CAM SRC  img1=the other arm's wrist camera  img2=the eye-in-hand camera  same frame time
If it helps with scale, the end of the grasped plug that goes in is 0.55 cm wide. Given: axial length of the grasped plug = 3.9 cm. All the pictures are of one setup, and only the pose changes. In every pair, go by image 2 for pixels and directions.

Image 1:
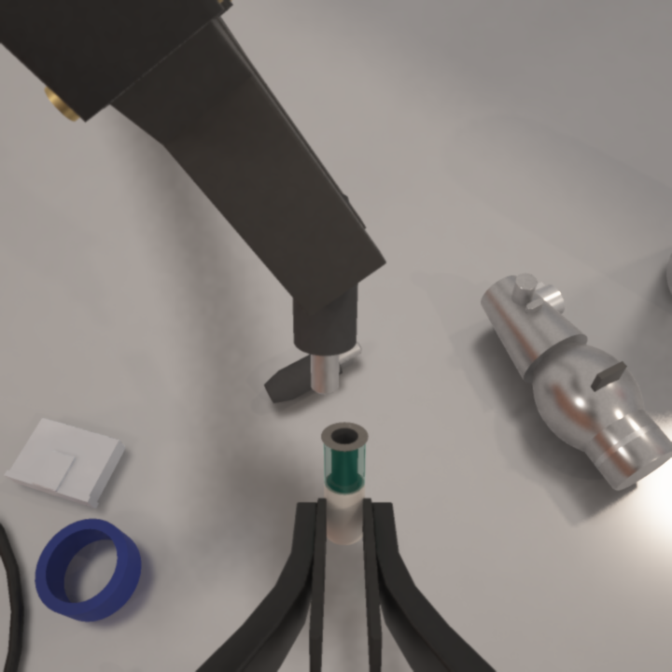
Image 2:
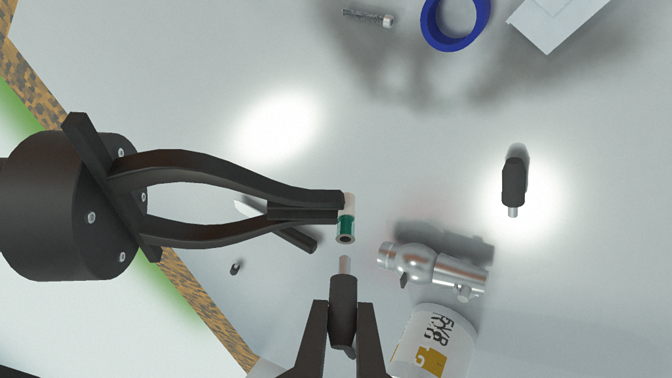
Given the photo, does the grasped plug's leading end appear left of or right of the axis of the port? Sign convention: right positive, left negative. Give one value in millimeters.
0.1

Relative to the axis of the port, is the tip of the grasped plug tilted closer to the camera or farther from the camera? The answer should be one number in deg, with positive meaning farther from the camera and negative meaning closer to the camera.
-1

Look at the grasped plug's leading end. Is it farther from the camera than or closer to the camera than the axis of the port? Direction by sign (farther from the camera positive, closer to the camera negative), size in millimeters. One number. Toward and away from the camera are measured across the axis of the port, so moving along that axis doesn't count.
-4.0
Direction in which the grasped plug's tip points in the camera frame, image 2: [0.06, -0.77, 0.63]
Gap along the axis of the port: 11.9 mm

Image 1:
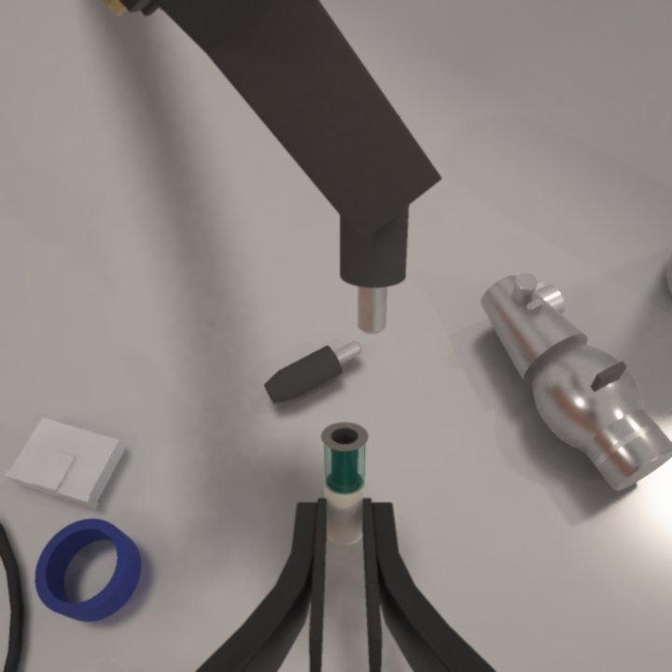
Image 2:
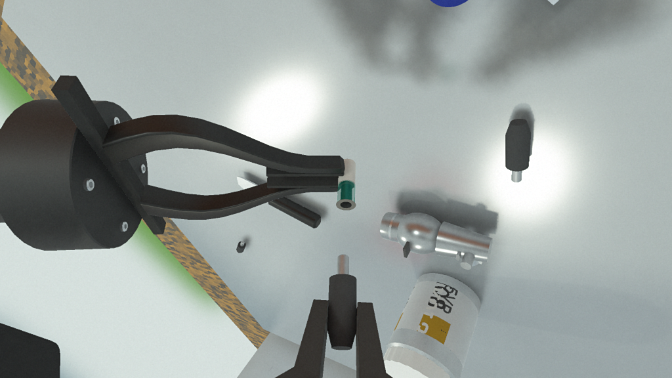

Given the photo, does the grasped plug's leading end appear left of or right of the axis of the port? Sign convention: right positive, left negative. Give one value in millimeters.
-0.4

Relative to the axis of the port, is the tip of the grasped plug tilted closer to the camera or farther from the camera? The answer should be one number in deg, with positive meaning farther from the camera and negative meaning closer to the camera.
0

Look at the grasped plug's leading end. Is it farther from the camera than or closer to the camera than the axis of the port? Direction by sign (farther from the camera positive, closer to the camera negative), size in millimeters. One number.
5.1
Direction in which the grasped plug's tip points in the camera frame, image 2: [0.03, -0.80, 0.59]
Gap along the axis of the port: 24.9 mm

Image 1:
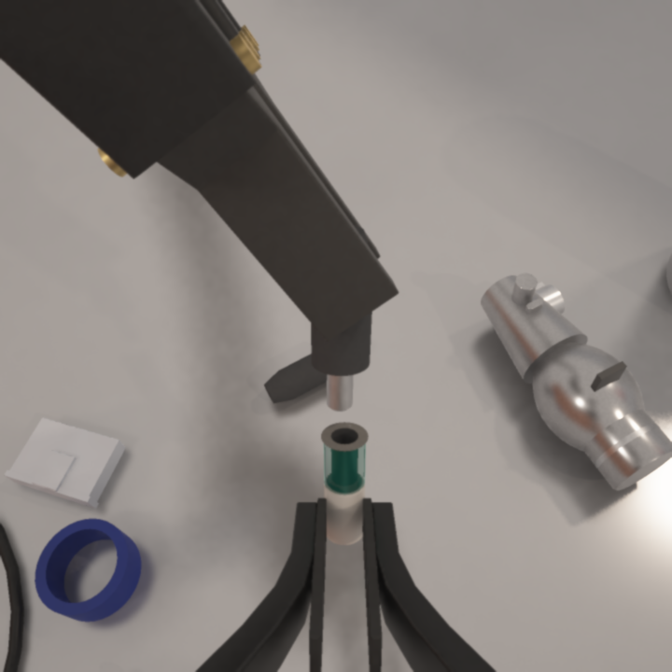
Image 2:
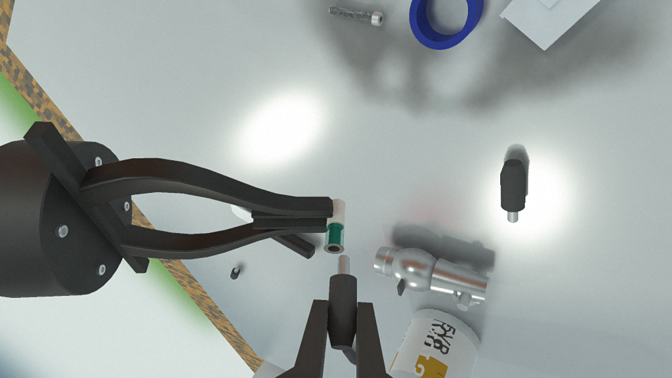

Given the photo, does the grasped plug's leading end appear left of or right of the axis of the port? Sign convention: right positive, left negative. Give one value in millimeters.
4.9

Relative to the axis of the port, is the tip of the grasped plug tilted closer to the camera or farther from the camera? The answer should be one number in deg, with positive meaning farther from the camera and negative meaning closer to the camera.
-1

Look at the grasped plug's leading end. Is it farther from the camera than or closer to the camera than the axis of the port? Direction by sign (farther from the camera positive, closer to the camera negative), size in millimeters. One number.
-0.6
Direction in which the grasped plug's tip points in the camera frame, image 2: [0.04, -0.78, 0.62]
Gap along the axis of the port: 4.1 mm

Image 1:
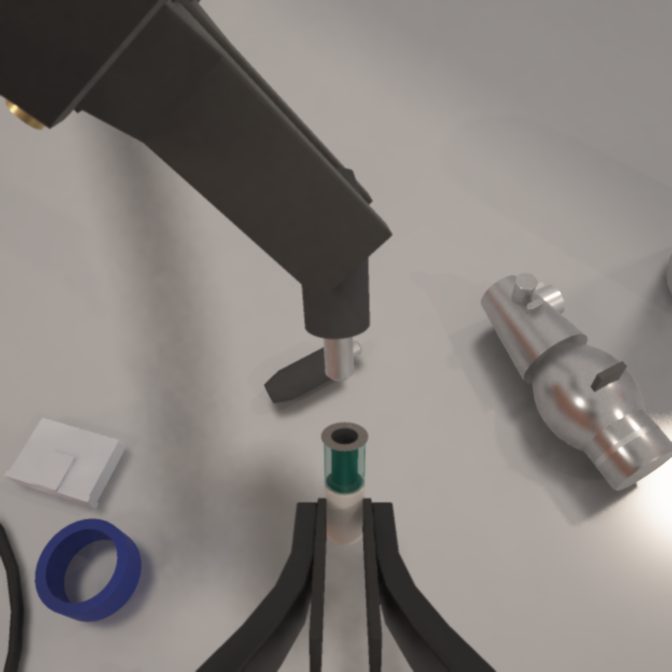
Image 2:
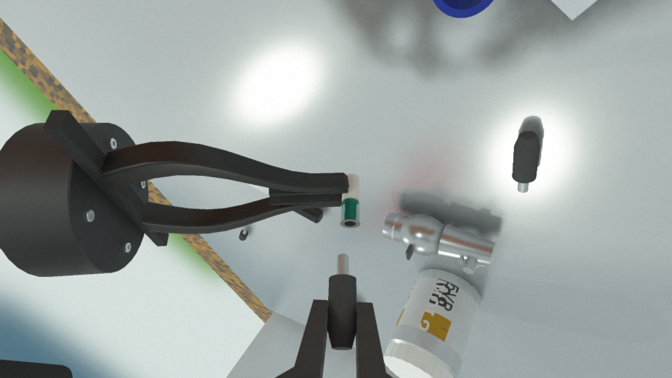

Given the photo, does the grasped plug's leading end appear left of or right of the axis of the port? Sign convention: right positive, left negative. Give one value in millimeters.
-3.0

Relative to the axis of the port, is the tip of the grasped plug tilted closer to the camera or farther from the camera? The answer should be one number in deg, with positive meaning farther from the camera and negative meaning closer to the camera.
2

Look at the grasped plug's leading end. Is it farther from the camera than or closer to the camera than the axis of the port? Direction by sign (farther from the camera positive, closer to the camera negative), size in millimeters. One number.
-1.4
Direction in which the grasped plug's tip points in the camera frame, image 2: [0.02, -0.83, 0.56]
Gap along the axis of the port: 16.7 mm
